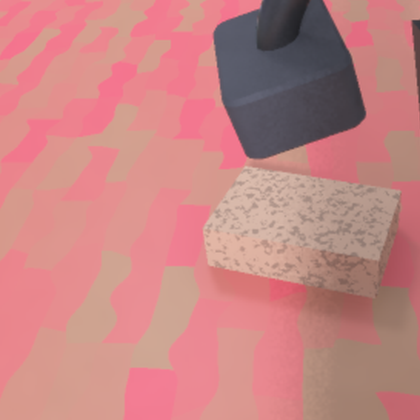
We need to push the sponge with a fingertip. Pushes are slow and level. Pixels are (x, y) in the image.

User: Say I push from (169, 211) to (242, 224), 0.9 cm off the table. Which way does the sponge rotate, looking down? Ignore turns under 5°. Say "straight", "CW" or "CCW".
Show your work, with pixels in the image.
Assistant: In the image, it goes mostly right.
The center of mass is at (305, 227). Projected to the push's height, it's at (306, 234).
The push's line passes through the center of mass.
Pushing right, through the center of mass, slides it with almost no turn.
Answer: straight
